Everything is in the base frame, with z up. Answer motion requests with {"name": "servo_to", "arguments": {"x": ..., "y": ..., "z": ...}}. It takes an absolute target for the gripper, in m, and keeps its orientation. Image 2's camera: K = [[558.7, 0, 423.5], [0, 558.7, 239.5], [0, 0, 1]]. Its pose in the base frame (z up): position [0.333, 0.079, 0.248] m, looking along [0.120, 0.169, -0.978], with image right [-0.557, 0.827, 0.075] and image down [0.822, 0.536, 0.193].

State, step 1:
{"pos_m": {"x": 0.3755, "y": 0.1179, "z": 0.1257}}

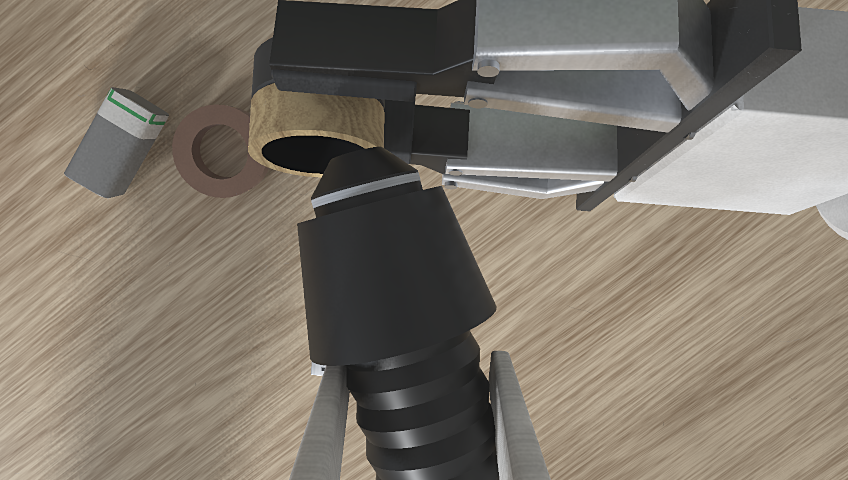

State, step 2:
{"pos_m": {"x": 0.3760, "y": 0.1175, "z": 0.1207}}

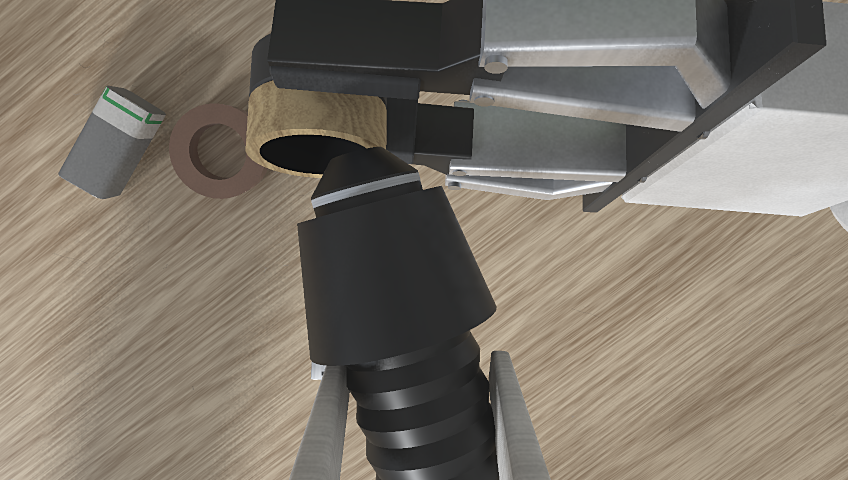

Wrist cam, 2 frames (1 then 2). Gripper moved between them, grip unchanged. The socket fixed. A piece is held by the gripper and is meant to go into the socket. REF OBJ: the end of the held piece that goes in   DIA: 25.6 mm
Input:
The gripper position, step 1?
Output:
{"x": 0.3755, "y": 0.1179, "z": 0.1257}
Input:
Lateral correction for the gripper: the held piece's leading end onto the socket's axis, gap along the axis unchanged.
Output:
{"name": "servo_to", "arguments": {"x": 0.3875, "y": 0.1118, "z": 0.1052}}
